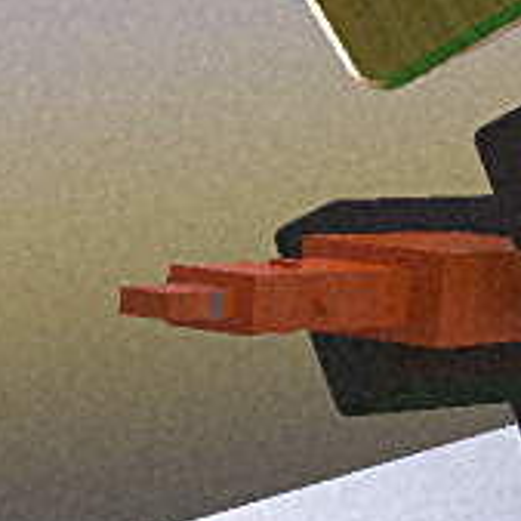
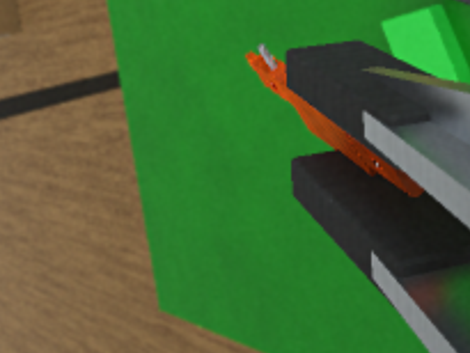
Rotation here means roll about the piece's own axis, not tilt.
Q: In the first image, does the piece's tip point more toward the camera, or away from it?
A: Toward
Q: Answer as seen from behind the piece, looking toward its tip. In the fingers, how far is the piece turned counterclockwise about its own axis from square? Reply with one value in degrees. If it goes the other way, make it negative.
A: 29
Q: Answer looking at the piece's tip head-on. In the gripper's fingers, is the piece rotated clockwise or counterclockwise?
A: Clockwise
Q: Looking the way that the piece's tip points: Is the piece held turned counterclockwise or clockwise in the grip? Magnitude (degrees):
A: 29° counterclockwise
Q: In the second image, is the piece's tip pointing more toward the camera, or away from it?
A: Away
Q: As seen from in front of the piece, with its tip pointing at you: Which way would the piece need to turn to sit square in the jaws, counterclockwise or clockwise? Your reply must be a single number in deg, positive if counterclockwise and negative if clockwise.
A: 29
